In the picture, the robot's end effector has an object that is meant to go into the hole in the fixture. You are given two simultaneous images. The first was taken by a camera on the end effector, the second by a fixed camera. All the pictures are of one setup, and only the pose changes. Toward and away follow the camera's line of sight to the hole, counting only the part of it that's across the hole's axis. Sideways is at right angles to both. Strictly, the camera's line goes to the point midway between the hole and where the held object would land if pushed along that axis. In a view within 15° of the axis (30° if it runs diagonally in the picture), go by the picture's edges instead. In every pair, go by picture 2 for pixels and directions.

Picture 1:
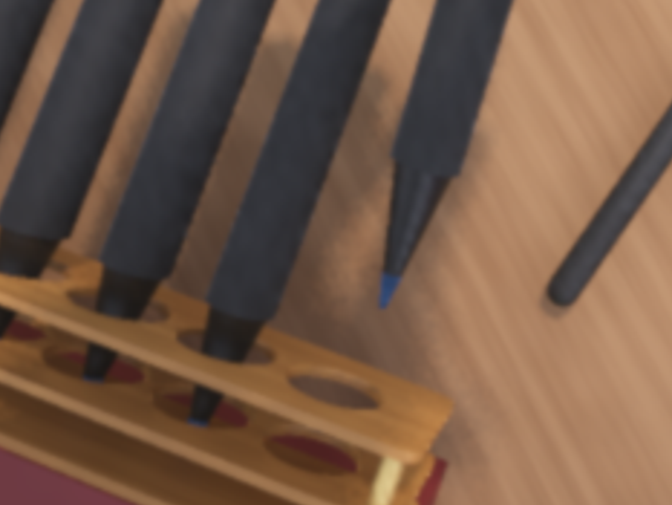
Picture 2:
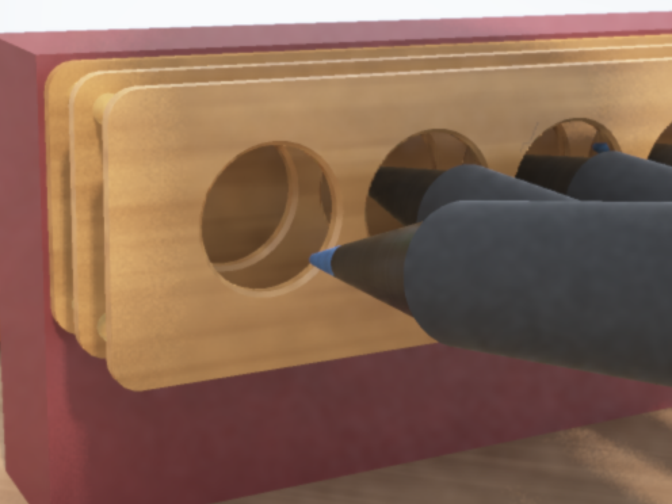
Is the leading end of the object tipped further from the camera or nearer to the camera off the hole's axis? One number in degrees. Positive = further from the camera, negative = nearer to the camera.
6
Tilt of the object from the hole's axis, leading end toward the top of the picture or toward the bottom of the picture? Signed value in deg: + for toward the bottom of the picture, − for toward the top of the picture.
11
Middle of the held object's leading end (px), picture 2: [314, 259]
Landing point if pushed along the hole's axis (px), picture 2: [249, 223]
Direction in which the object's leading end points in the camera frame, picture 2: [-0.46, -0.06, 0.89]

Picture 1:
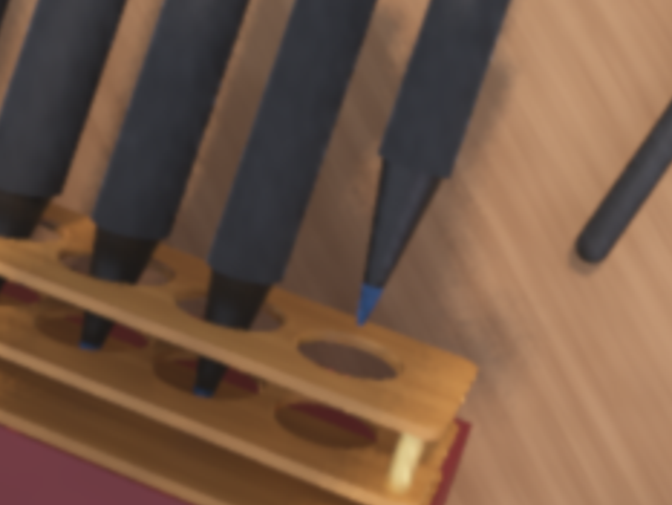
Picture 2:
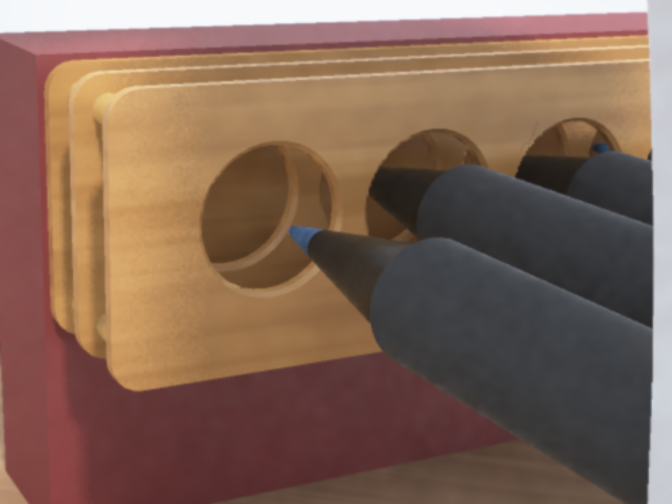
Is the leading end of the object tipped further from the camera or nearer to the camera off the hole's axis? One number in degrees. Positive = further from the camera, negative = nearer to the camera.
0
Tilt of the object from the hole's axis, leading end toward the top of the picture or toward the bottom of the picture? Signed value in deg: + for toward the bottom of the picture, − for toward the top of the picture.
0
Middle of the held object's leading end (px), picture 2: [293, 231]
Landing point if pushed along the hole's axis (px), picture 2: [272, 220]
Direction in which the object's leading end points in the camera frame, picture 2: [-0.46, -0.28, 0.84]

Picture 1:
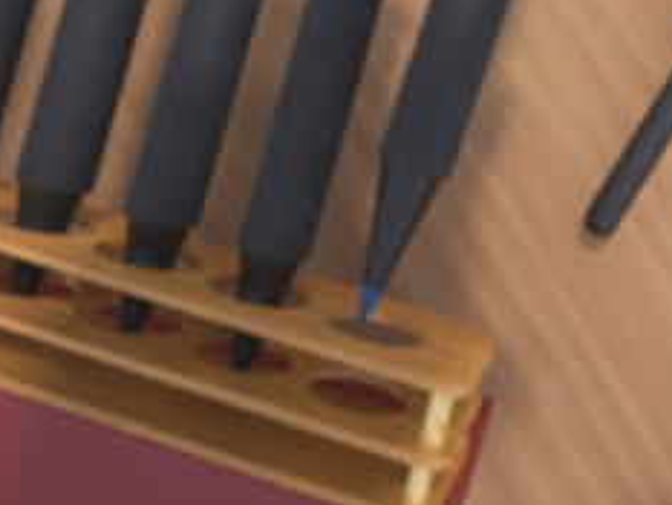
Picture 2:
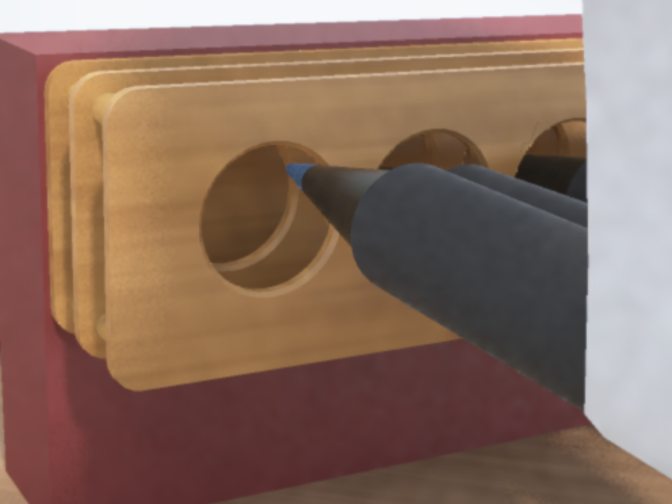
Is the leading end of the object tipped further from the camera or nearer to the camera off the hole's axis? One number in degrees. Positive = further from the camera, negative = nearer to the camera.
3
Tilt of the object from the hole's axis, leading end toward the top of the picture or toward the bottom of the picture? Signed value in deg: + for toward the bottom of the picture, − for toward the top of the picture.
-1
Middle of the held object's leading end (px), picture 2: [290, 168]
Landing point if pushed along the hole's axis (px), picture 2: [285, 166]
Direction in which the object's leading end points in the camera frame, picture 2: [-0.41, -0.28, 0.87]

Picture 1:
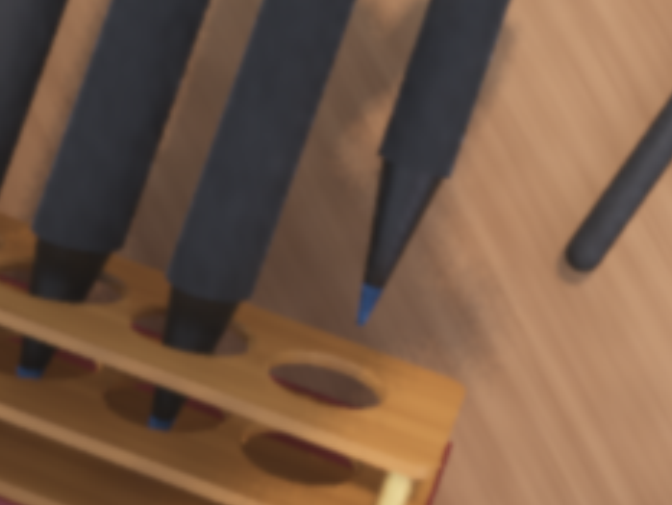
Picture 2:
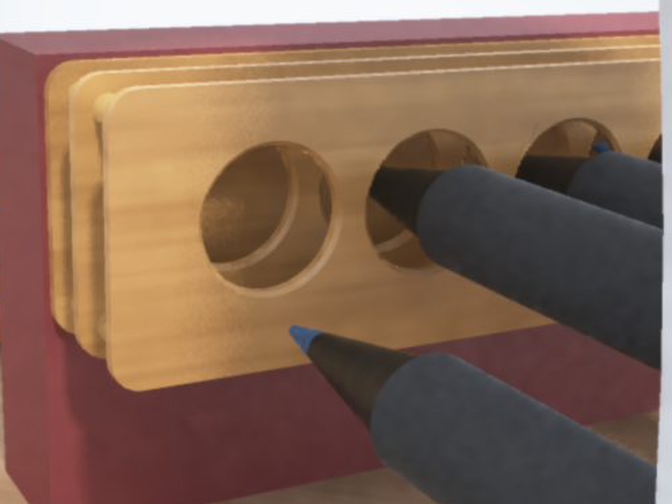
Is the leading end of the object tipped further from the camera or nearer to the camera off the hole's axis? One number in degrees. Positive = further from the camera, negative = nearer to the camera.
0
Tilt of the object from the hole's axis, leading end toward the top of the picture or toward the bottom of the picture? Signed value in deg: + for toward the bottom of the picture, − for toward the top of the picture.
1
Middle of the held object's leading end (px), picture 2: [293, 330]
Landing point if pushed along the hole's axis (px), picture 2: [272, 315]
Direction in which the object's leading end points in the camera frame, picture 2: [-0.47, -0.27, 0.84]

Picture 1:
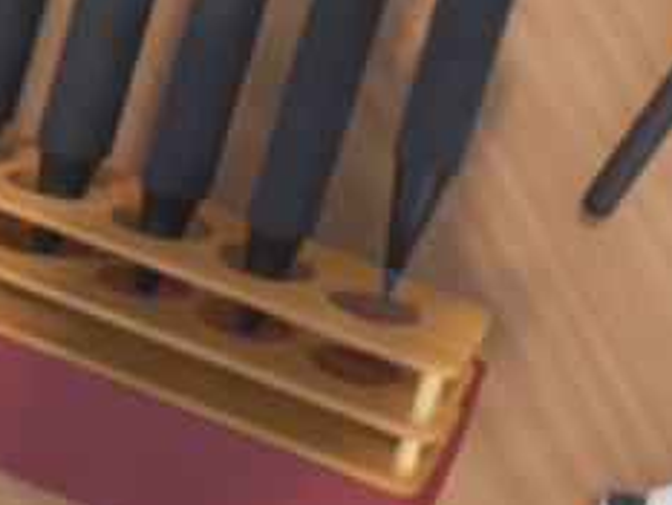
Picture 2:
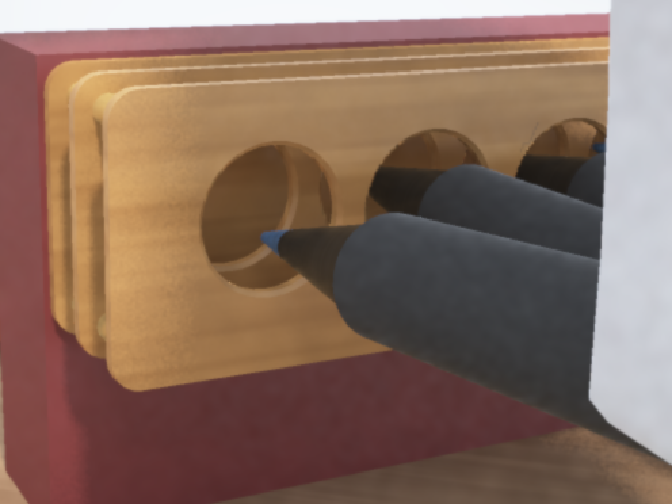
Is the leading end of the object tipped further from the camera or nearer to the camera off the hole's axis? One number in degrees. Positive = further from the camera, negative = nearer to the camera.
3
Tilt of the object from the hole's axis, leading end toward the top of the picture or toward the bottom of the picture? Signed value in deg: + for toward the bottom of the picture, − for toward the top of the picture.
5
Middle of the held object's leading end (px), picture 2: [265, 237]
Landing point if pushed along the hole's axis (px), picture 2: [264, 236]
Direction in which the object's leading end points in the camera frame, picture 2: [-0.46, -0.17, 0.87]
